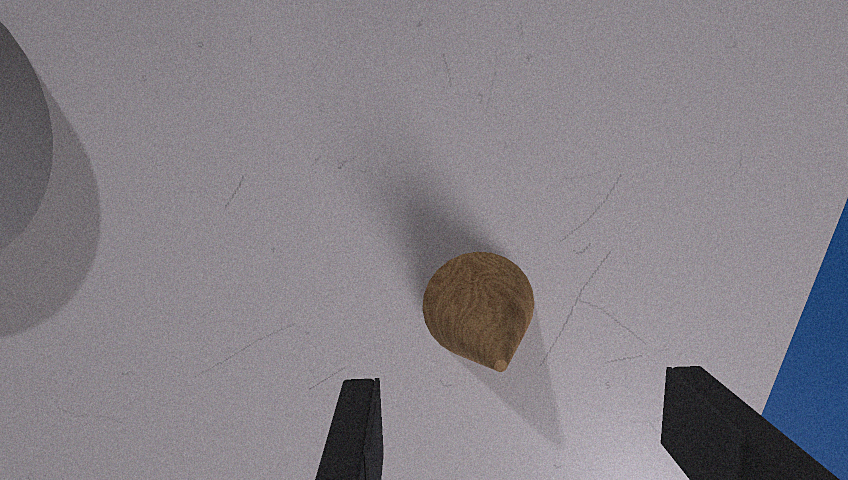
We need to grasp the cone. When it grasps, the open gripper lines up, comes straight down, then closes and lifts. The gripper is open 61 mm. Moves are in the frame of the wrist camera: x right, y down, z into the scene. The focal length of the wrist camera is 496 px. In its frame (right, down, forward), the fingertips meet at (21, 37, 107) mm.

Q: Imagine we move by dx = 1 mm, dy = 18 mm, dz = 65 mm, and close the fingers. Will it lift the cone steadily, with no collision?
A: No

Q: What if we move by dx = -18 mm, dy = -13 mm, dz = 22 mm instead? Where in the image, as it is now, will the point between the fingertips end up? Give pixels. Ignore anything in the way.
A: (435, 332)

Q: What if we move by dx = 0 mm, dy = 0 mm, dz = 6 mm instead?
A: (517, 402)
